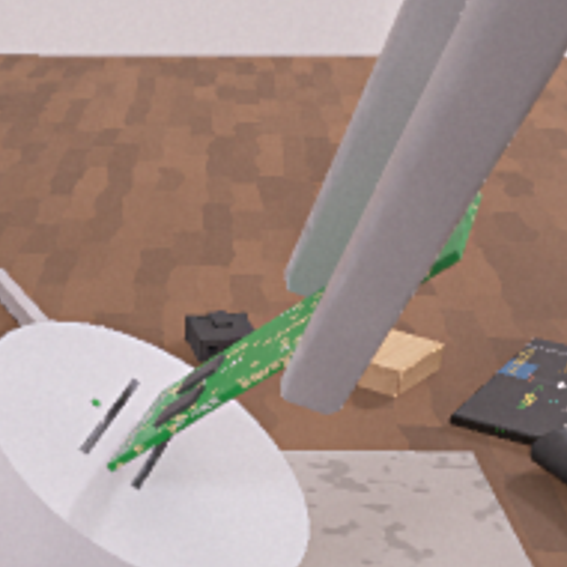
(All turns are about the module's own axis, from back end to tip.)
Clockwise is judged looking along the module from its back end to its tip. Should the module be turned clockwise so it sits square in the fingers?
no
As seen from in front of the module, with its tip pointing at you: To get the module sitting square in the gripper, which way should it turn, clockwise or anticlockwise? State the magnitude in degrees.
clockwise, 13°
